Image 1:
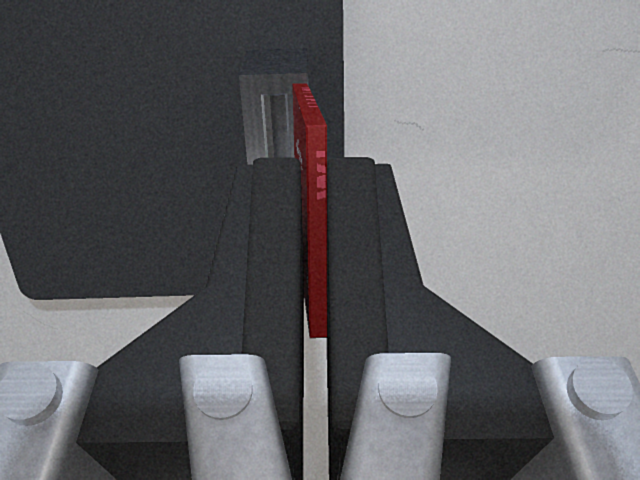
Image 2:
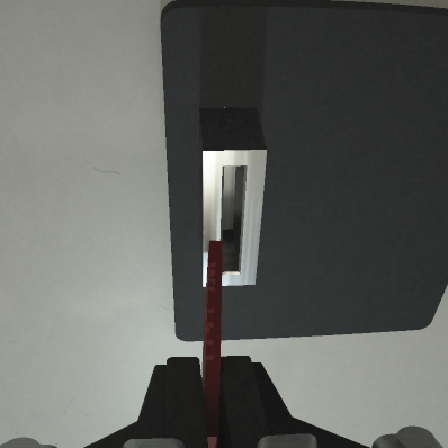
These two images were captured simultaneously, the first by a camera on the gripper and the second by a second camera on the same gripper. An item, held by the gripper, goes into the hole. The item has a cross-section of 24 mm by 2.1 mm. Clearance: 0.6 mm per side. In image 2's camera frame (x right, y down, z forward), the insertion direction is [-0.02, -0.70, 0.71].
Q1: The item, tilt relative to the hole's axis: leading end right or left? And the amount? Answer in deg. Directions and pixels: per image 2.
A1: right, 5°
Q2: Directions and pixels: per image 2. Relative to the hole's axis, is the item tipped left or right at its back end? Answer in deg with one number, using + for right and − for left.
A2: -5
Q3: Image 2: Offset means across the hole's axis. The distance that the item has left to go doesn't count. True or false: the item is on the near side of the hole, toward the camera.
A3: False
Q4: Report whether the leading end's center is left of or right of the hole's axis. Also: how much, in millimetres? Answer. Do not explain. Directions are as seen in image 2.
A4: left, 4.5 mm
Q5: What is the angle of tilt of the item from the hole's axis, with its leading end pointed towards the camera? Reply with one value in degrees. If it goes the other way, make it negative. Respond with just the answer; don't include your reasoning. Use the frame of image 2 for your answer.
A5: 10
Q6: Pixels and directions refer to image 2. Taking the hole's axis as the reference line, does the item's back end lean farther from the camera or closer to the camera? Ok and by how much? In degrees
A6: farther, 10°
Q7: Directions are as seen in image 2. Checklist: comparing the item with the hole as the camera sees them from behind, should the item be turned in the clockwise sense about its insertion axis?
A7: No
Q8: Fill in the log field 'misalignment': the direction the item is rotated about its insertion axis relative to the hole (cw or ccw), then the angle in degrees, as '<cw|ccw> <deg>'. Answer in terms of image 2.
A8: cw 2
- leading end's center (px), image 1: (301, 164)
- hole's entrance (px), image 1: (279, 169)
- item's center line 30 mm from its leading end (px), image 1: (316, 232)
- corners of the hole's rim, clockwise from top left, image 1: (263, 96), (284, 95), (293, 233), (274, 234)
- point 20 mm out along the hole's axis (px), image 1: (273, 231)
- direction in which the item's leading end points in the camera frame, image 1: [-0.08, -0.36, 0.93]
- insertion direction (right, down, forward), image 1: [-0.01, -0.53, 0.85]
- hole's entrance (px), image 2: (232, 224)
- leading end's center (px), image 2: (212, 280)
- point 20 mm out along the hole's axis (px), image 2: (242, 309)
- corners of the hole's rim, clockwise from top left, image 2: (224, 167), (244, 167), (238, 273), (221, 273)
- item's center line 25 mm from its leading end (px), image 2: (208, 416)
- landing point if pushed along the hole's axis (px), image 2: (209, 245)
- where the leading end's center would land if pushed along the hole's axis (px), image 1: (302, 140)
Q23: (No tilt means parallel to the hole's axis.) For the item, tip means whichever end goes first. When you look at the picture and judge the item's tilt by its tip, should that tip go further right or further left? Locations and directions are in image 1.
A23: The tip should go further right.
